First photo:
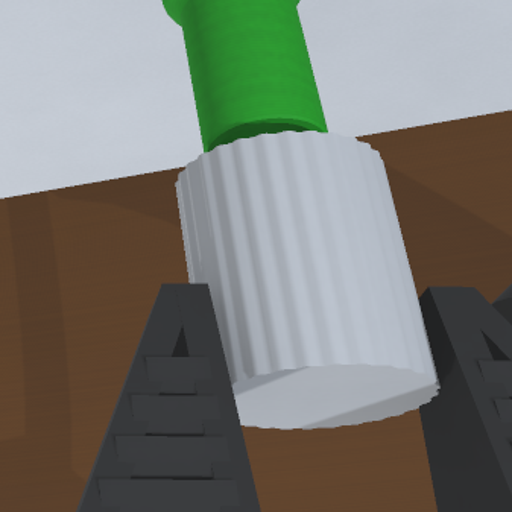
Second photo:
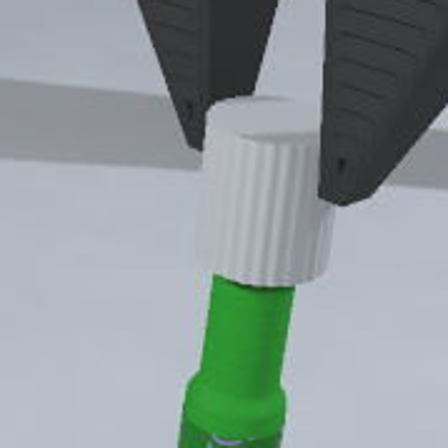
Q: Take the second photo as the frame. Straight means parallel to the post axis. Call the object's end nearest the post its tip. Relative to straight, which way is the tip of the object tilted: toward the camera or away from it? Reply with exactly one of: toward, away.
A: away

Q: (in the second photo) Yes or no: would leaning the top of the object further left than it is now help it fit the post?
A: no

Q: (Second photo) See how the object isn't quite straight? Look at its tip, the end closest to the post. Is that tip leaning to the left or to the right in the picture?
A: Right

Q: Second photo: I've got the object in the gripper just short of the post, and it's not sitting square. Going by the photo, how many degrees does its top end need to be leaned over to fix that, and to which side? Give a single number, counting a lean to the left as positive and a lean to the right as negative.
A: -1.9°
